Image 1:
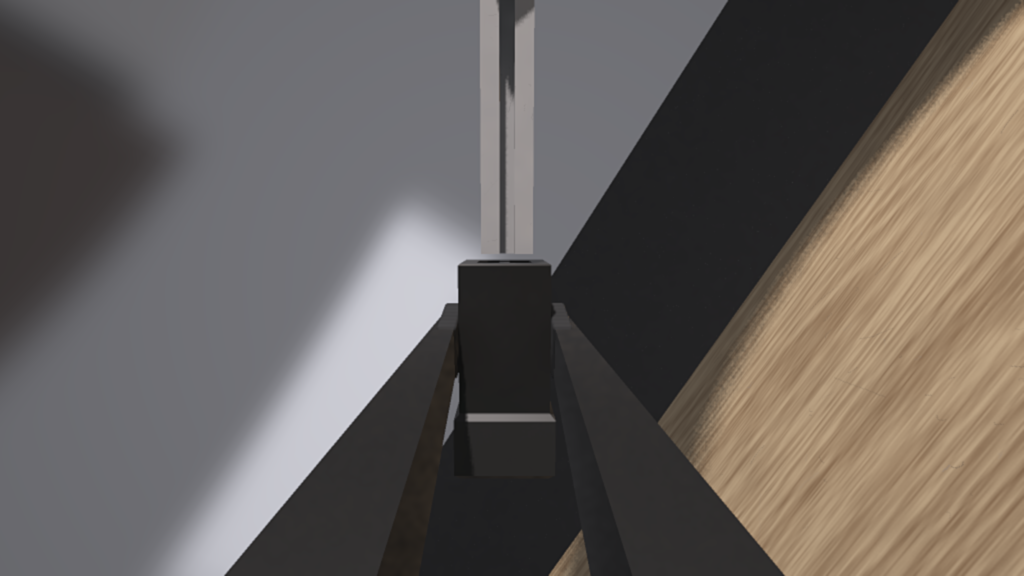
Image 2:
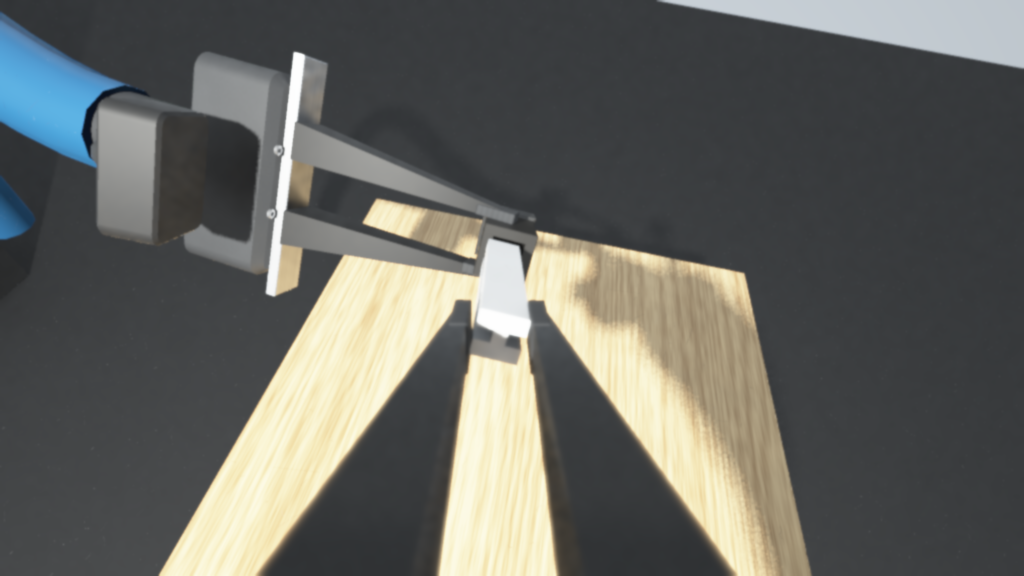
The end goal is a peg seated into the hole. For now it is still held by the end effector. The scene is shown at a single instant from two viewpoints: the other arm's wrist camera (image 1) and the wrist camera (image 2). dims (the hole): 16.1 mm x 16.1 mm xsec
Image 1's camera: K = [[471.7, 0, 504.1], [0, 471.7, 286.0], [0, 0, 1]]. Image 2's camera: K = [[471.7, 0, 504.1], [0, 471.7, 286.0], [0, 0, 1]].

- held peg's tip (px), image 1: (506, 253)
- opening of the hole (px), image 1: (504, 261)
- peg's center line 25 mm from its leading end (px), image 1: (506, 168)
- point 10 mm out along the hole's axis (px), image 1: (504, 228)
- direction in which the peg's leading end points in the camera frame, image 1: [0.00, 0.99, 0.11]
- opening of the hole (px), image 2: (505, 255)
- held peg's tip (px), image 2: (499, 257)
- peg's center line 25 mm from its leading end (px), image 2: (499, 271)
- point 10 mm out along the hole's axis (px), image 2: (505, 260)
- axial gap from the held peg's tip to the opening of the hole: 2.7 mm
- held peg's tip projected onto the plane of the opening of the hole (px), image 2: (499, 255)
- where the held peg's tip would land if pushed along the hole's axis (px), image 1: (506, 262)
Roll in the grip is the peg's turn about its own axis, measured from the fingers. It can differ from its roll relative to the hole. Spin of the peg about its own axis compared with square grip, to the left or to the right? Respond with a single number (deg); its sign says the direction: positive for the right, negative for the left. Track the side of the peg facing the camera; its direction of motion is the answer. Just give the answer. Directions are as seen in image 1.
-14
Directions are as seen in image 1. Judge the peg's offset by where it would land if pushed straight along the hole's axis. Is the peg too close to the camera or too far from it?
Too close
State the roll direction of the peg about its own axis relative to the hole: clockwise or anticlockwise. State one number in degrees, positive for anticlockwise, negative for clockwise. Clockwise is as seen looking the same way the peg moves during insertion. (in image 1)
0
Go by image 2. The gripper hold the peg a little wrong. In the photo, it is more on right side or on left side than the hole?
Left side
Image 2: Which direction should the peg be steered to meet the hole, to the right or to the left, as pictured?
It should be steered to the right.
